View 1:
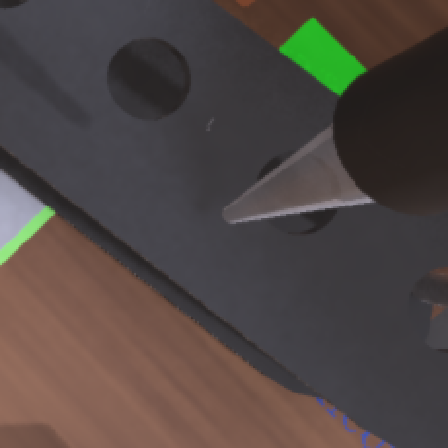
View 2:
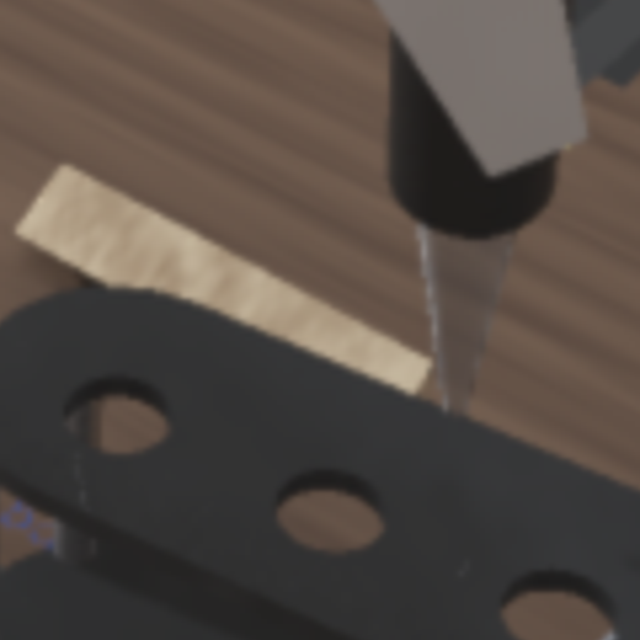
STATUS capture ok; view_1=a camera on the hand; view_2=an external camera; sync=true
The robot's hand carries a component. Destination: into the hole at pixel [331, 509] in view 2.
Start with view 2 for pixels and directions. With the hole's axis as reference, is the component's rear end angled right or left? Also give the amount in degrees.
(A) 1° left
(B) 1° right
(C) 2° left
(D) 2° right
C

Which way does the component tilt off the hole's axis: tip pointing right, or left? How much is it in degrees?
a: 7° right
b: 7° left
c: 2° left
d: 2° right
d

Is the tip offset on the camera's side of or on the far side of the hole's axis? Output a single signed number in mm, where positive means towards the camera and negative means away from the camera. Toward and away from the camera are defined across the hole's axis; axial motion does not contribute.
-5.7

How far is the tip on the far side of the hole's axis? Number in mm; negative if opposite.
5.7

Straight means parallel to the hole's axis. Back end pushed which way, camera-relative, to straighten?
Away from the camera.

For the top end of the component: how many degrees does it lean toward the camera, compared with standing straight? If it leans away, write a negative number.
+15°
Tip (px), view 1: (230, 214)
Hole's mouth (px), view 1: (297, 192)
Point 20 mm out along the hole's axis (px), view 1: (361, 200)
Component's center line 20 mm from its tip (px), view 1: (306, 182)
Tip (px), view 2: (455, 411)
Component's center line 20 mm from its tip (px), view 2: (462, 297)
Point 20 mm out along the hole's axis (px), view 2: (347, 361)
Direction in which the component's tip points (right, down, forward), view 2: [0.12, 0.62, 0.77]
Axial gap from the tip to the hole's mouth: 10.1 mm
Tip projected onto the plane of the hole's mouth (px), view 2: (445, 484)
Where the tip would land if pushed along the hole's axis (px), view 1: (206, 210)

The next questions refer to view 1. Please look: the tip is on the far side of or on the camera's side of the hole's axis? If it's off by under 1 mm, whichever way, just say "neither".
Camera's side
